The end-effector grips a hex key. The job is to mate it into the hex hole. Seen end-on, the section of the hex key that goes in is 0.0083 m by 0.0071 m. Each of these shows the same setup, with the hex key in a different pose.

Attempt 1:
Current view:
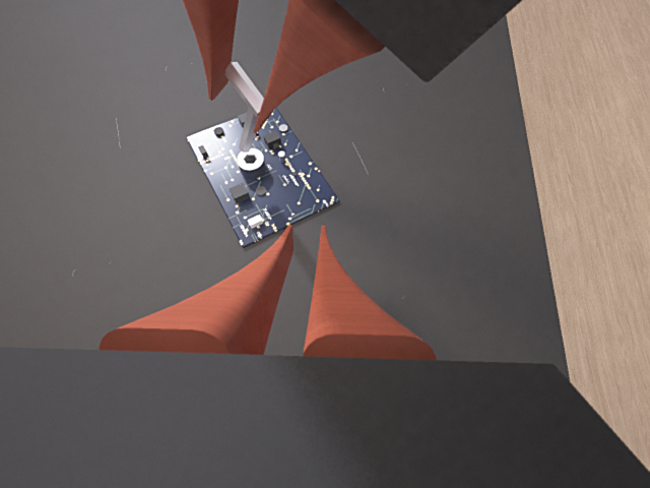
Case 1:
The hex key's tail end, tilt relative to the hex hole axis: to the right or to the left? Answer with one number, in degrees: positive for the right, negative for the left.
+11.4

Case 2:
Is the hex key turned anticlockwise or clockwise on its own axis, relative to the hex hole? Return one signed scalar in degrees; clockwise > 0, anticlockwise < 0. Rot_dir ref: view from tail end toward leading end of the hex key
-13.3

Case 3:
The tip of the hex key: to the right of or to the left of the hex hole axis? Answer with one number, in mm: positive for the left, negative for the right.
+1.3

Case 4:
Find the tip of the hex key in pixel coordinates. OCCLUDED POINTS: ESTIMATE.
[245, 147]

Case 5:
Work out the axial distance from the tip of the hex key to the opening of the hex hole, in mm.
15.4 mm

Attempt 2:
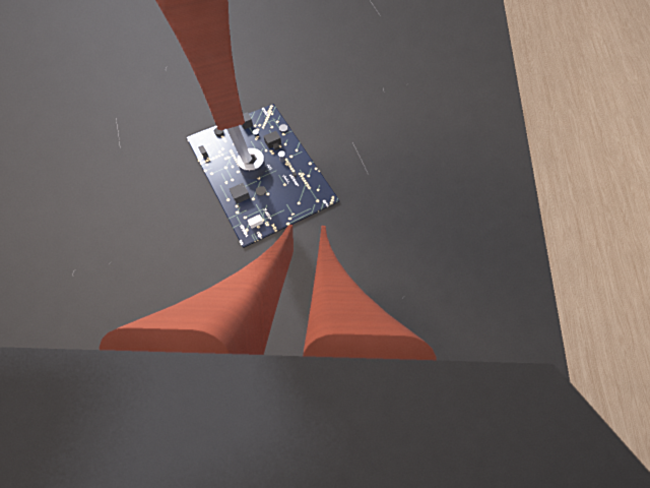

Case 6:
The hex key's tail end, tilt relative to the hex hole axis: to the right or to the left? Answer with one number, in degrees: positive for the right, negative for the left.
-3.7

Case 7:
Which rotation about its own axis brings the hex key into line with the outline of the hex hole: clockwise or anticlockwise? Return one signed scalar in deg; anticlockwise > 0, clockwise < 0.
+2.9

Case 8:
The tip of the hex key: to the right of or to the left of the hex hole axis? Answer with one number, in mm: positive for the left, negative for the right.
+2.7

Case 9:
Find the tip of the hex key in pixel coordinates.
[246, 158]

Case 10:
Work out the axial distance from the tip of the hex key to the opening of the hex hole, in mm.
0.7 mm

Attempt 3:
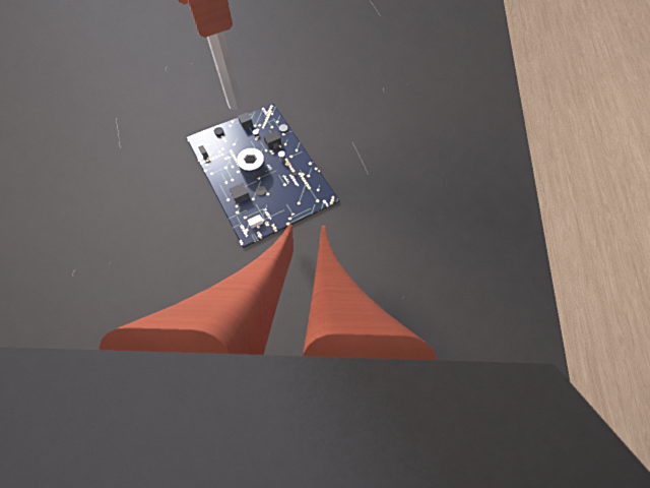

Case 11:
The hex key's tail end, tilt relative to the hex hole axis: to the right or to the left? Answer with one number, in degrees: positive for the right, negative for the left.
0.0

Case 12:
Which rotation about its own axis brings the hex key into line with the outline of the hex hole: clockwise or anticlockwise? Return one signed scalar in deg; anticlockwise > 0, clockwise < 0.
0.0

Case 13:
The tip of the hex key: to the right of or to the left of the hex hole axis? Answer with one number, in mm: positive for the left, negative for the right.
0.0

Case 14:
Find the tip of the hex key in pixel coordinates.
[235, 105]

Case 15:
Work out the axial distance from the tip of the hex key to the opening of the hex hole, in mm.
46.1 mm

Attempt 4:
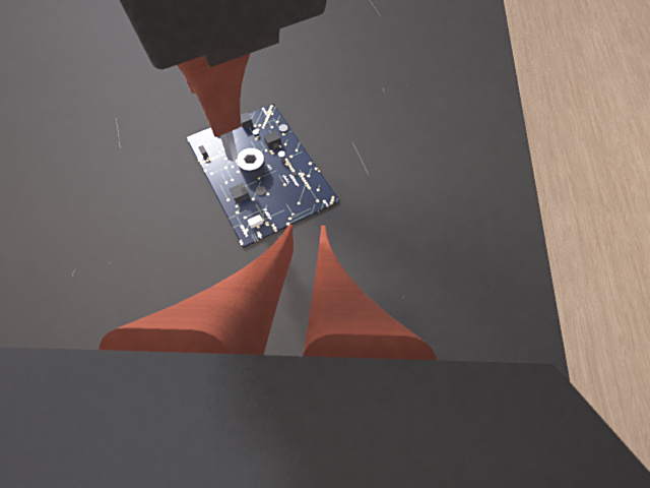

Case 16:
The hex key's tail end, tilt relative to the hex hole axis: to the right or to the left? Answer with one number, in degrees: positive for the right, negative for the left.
+2.4

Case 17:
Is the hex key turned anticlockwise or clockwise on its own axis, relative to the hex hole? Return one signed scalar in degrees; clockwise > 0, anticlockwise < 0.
+14.9

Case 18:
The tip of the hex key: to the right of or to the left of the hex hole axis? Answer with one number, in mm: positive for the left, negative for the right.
+10.8

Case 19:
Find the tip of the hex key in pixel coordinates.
[232, 156]

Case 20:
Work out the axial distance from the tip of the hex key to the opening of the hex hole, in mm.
9.8 mm

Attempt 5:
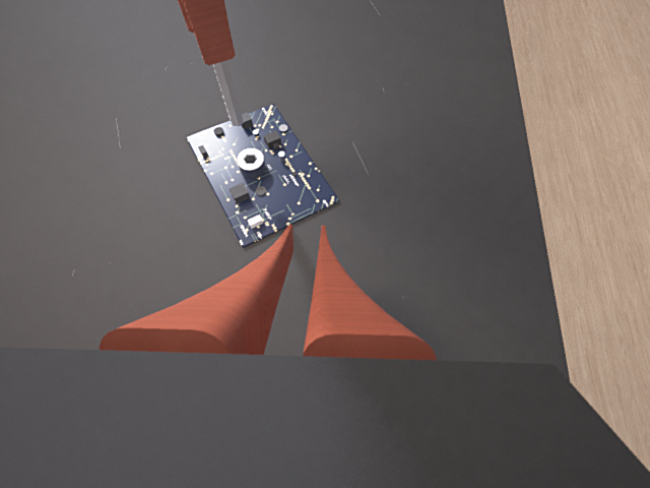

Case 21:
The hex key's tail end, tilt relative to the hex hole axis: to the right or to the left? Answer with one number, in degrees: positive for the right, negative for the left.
0.0

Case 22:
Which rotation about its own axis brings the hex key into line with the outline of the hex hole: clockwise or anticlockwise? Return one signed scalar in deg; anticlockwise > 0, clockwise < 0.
+7.3

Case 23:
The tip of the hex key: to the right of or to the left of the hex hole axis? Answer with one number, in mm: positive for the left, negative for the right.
+1.5

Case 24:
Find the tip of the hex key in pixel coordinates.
[237, 122]

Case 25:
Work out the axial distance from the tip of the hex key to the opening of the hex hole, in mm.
29.3 mm
